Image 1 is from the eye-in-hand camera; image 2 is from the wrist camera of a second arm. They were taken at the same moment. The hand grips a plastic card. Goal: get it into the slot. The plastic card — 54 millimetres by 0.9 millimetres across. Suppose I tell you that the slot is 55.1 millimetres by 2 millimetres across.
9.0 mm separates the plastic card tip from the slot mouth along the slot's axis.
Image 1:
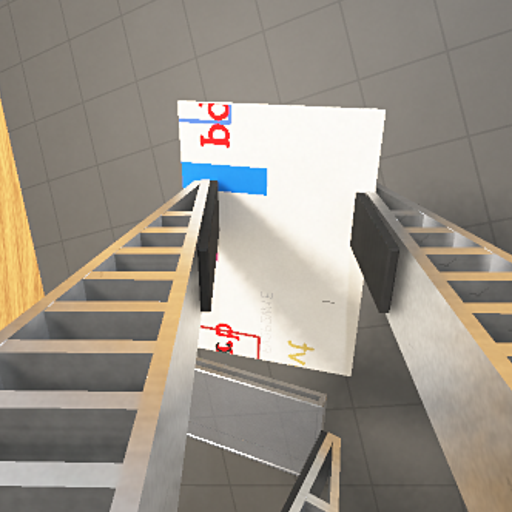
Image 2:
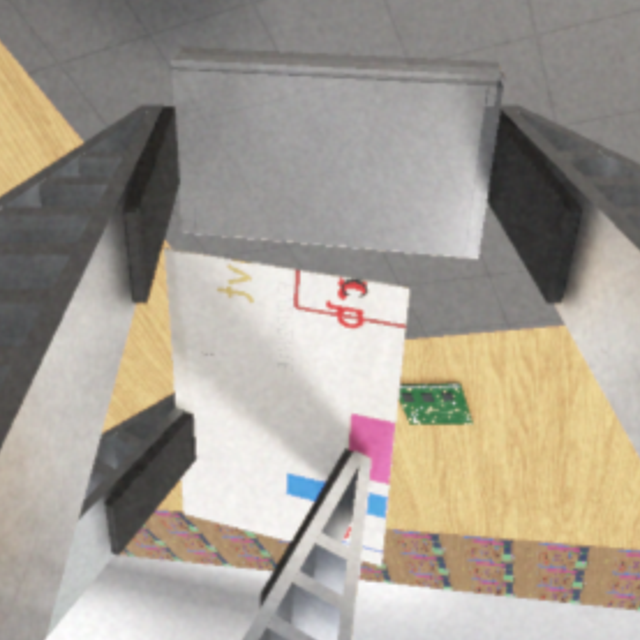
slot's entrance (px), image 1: (241, 375)
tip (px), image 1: (268, 360)
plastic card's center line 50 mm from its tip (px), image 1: (272, 229)
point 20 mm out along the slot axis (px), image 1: (240, 330)
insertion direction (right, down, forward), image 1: [0.02, 0.91, 0.42]
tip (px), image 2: (281, 266)
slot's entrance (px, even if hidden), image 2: (326, 238)
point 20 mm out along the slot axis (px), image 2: (323, 317)
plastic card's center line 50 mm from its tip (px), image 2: (280, 438)
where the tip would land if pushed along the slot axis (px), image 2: (281, 230)
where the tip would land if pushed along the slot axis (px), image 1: (268, 380)

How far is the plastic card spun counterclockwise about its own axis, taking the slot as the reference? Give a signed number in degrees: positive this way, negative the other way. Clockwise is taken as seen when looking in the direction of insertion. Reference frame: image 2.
6.4

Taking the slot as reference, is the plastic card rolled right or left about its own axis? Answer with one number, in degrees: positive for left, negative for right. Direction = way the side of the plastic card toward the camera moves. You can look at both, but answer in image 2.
6.4

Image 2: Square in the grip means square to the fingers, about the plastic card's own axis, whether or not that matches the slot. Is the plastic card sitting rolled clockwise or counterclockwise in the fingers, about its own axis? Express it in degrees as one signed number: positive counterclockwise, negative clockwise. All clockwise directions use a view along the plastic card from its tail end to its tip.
-14.3

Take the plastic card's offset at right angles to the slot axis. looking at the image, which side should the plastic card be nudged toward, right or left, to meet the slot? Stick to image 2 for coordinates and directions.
right

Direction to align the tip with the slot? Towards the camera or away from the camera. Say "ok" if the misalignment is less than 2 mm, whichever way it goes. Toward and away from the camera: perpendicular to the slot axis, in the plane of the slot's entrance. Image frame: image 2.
towards

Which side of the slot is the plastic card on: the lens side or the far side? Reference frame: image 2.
the far side

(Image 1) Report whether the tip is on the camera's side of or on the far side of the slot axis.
camera's side

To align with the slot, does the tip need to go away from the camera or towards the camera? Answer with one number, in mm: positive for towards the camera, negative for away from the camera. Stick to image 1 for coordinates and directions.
-1.7
